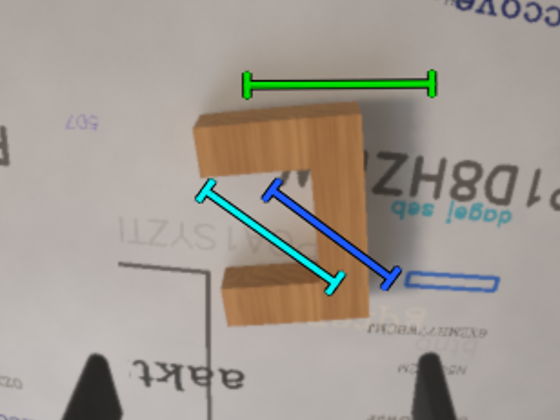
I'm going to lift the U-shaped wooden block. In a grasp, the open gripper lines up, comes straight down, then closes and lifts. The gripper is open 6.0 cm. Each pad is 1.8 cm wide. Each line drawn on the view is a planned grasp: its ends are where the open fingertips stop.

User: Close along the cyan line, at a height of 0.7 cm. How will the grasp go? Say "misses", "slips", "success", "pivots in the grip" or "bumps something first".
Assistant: bumps something first
